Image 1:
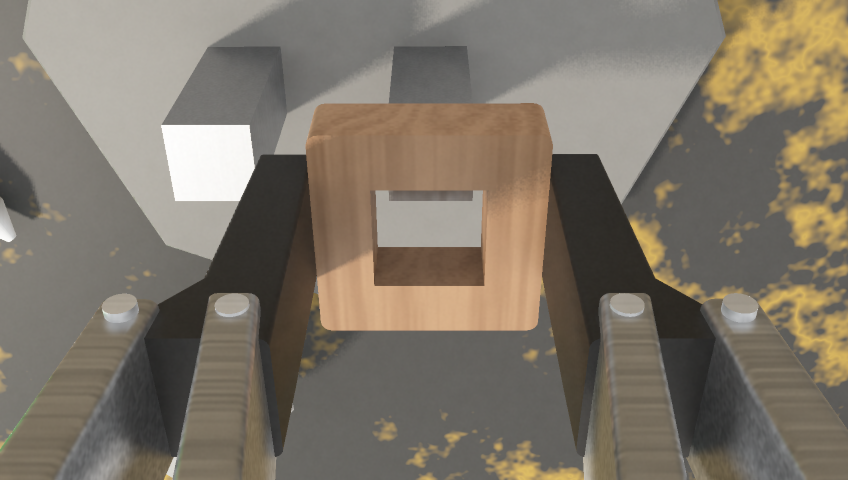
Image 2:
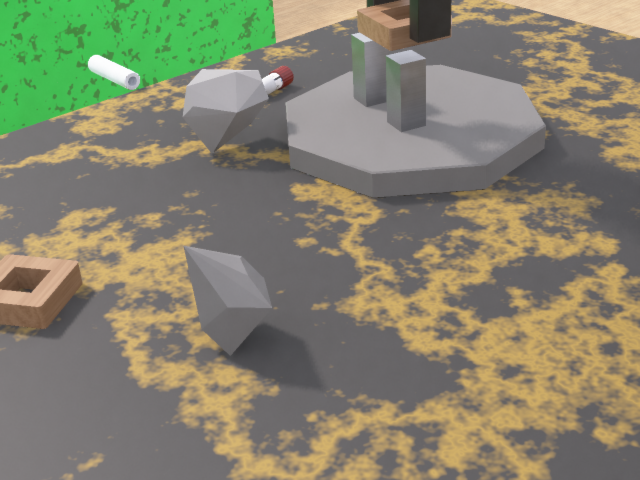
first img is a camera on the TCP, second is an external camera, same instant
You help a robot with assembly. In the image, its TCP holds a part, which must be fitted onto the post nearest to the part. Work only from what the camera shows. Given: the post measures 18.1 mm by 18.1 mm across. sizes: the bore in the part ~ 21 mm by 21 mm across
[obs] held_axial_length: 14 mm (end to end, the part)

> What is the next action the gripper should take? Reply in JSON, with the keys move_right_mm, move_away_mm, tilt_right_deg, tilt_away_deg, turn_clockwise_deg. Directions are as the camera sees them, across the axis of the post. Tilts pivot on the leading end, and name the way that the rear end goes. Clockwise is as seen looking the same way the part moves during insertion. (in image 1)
{"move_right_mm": 0.3, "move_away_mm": -0.8, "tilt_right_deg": 0, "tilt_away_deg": 0, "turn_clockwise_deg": 0}
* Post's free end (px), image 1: (430, 163)
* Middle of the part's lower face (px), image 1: (429, 202)
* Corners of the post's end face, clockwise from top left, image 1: (386, 124), (474, 124), (472, 200), (389, 200)
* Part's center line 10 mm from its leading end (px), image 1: (429, 229)
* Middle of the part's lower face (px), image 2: (404, 34)
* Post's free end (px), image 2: (405, 57)
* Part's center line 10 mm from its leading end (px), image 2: (403, 18)
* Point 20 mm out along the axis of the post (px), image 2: (405, 25)
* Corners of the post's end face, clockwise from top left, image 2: (385, 55), (411, 49), (426, 58), (400, 64)
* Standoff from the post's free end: 15 mm
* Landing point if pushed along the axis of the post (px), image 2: (404, 57)
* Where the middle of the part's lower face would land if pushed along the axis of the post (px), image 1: (429, 167)
